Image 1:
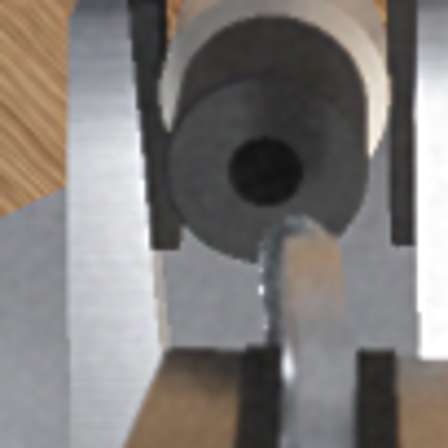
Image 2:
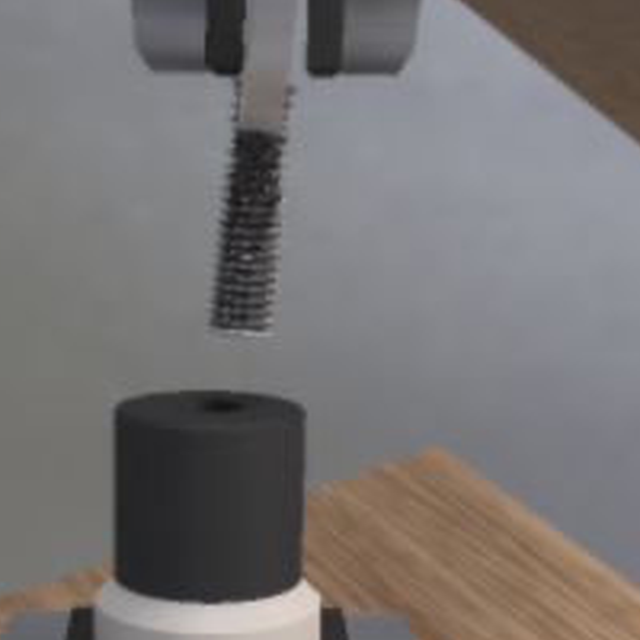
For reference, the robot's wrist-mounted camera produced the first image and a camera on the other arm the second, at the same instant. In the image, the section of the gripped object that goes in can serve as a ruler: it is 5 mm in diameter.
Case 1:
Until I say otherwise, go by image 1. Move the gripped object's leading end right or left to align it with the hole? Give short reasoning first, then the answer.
Tip at (294, 247), hole at (265, 172)
Gap along the axis ≈ 6.1 mm
Pushed straight in, it lands at (296, 212)
Its miss has a component of 35.2 px right
Scale that way ≈ 14.04 px/mm
Offset = 35.2 / 14.04 = 2.5 mm
Final answer: left
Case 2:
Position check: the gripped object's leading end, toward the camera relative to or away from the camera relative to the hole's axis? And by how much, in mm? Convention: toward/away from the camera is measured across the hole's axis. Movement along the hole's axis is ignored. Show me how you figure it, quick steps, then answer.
Image 1: tip at (294, 247), hole at (265, 172)
Image 2: tip at (239, 332), hole at (209, 406)
Let g be the gap along the axis, d the offset away from image 1's camera, and s the offset to the right in image 1
s ≈ 2.5 mm
In image 1 it looks 4.9 mm out along the axis: 0.38 g + 0.92 d - 0.02 s = 4.9
In image 2 it looks 5.4 mm out along the axis: 0.98 g - 0.18 d - 0.02 s = 5.4
Solving: g = 6.1 mm, d = 2.9 mm
Final answer: away, 2.9 mm
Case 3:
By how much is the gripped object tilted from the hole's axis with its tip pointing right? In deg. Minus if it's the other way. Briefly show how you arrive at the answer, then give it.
Tip at (294, 247)
20 mm back along its center line: (310, 382)
If it were straight, that would be at (283, 384)
The difference has a component of 27.2 px right
At about 16.59 px/mm, that's 27.2 / 16.59 = 1.6 mm
Its rear end leans asin(1.6 / 20) = 5° that way, so its tip points left
Final answer: -5
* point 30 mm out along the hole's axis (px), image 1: (242, 368)
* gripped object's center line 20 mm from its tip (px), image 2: (267, 46)
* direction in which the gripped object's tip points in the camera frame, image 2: [-0.10, 0.97, 0.24]
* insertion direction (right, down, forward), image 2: [-0.01, 0.97, 0.25]
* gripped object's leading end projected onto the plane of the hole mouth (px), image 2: (238, 414)
